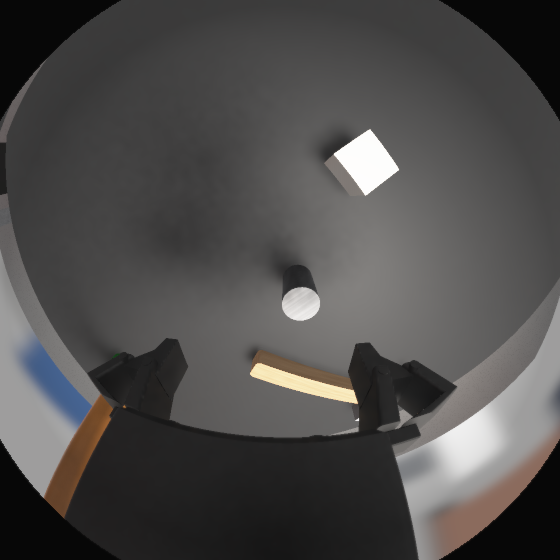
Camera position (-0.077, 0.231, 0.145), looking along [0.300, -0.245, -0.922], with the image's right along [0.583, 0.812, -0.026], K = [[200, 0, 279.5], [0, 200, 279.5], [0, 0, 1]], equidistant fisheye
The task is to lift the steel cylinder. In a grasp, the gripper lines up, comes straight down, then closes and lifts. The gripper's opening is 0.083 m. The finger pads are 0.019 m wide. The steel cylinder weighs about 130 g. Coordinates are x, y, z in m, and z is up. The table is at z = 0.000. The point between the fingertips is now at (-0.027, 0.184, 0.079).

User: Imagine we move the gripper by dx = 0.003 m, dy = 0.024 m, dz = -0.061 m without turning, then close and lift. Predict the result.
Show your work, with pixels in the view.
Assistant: Open fingertips: (242, 284) and (358, 284)
Their height above the table: 0.017 m
Way in: clear.
The fingers overlap it by 0.023 m from their tips.
Width at the pads: 0.023 m
Once gripped, the pads press on it head-on.
Weight: about 130 g
Center of mass: (299, 289), 0.003 m horizontally from the middle of where it's gripped
The pads can hold that.
Answer: It's held firmly, and lifts cleanly.

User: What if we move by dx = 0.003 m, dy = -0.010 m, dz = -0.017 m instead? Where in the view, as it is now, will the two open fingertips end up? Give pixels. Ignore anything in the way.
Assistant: (188, 344) and (329, 349)

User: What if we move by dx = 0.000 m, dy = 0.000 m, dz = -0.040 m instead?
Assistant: (207, 313) and (335, 314)

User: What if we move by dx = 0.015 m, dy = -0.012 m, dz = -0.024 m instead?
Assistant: (203, 351) and (333, 354)

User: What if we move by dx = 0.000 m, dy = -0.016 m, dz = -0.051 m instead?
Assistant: (198, 315) and (311, 317)

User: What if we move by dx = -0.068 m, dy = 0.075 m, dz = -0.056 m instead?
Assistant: (236, 153) and (372, 158)
